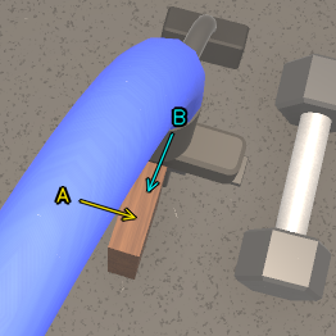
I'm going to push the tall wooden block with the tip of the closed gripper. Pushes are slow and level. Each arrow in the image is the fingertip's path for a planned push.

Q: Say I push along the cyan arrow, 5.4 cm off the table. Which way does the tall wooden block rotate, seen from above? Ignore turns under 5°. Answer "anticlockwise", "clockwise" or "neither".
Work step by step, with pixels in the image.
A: The push goes from (172, 133) to (148, 190).
In the image, it goes mostly down.
The center of mass is at (135, 222).
The push's line passes through the center of mass.
Pushing down, through the center of mass, slides it with almost no turn.
Answer: neither
